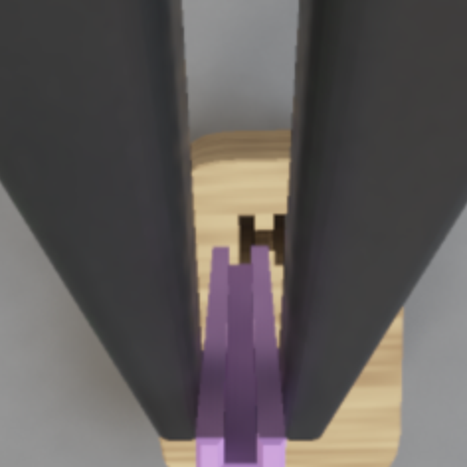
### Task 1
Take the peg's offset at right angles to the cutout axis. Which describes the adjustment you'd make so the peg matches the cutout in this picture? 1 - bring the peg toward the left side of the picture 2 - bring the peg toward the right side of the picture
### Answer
2
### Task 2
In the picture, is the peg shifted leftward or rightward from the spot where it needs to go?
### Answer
It's shifted leftward.
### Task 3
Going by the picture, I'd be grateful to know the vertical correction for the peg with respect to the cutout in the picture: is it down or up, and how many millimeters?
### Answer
Up, 0.7 mm
